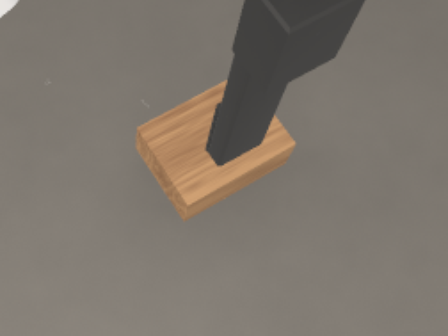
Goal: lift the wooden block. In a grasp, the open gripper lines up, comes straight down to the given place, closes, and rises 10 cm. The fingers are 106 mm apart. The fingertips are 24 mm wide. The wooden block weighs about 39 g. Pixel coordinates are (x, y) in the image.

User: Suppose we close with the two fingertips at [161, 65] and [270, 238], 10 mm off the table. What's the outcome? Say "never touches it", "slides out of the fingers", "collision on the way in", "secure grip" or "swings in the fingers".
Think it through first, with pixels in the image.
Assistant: Way in: clear.
The fingers overlap it by 13 mm from their tips.
Width at the pads: 46 mm
Once gripped, the pads press on it head-on.
Weight: about 39 g
Center of mass: [213, 146], 0 mm horizontally from the middle of where it's gripped
The pads can hold that.
Answer: secure grip
